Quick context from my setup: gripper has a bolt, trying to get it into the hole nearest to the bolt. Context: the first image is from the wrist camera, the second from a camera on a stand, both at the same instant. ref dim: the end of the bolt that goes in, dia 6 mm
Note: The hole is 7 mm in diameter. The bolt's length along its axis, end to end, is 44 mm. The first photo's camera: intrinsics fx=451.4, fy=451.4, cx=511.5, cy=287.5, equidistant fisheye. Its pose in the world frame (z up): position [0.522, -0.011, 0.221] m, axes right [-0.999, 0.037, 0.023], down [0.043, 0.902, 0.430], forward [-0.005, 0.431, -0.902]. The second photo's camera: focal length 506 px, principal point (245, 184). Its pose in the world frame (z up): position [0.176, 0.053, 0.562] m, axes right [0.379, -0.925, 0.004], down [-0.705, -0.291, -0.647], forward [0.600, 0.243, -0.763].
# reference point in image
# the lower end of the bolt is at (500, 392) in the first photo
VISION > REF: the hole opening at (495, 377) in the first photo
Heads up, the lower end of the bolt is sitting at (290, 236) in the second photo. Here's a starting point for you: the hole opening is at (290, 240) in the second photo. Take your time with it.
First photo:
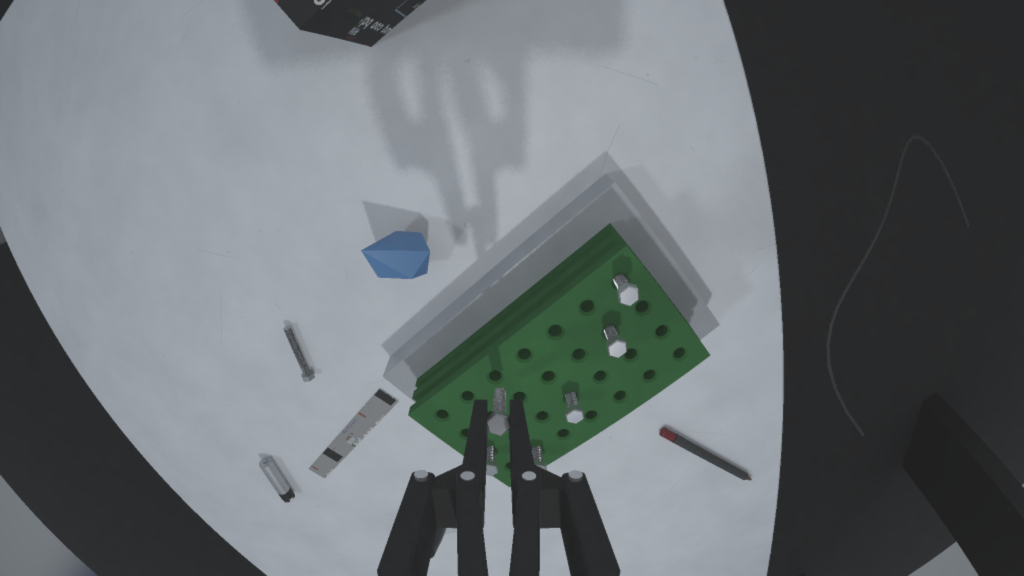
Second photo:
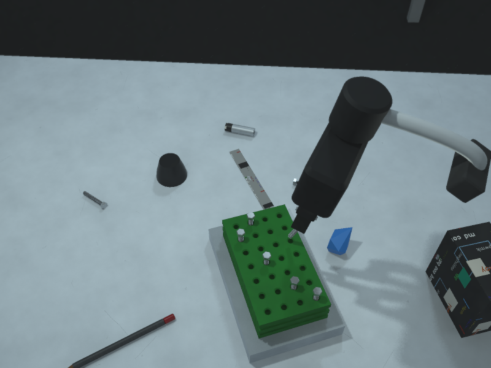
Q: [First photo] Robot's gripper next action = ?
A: Swing the bolt's tail end 20° further from the camera, pivoting on its tip. Shift the bolt 2.6 mm to the left and 0.6 mm nearer to the camera. Then push it straight in.
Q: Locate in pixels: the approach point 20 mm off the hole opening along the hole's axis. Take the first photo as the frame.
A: (494, 401)
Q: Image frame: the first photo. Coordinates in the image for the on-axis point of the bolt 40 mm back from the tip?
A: (498, 421)
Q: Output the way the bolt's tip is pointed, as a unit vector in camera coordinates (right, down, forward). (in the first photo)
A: [-0.01, -0.09, 1.00]
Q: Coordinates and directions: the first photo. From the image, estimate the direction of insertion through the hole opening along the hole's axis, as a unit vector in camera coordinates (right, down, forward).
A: [-0.02, -0.43, 0.90]
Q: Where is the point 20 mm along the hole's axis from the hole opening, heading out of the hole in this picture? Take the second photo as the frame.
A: (291, 231)
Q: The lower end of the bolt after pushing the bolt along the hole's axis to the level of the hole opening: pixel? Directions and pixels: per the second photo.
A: (289, 241)
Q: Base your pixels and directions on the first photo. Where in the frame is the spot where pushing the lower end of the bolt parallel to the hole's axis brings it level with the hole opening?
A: (500, 378)
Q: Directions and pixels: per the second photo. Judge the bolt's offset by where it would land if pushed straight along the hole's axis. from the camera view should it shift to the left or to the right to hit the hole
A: to the right
